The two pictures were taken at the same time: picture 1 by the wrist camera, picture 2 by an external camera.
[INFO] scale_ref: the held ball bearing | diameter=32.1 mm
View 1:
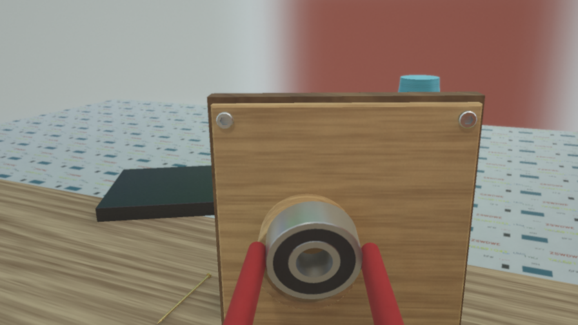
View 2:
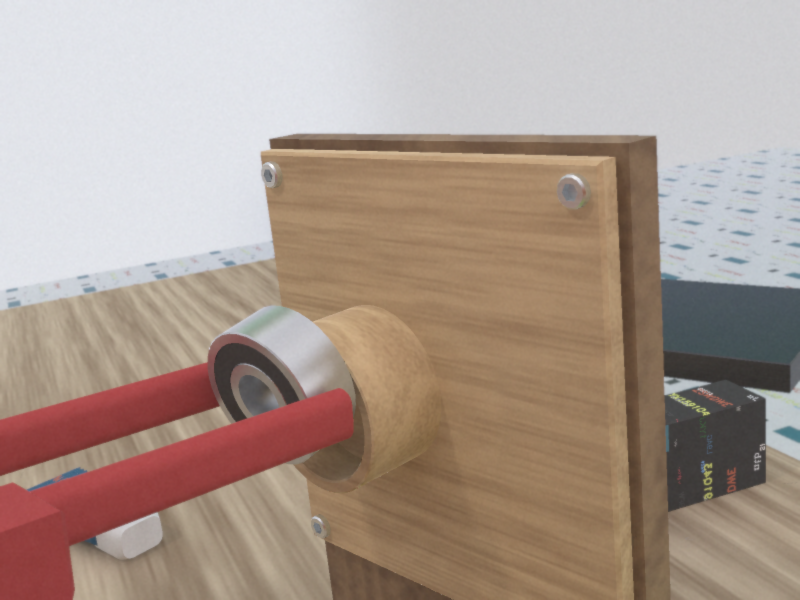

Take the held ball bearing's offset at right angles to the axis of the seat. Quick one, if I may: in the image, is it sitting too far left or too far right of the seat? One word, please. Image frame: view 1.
right
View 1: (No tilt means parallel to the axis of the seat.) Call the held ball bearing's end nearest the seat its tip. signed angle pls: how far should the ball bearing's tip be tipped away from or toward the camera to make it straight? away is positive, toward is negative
+10.4°
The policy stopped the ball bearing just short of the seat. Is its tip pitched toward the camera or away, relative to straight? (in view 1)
Its tip is pitched toward the camera.
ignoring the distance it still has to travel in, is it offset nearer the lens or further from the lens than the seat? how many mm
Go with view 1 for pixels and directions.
nearer the lens, 12 mm
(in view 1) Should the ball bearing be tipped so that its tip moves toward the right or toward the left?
Its tip should move toward the right.
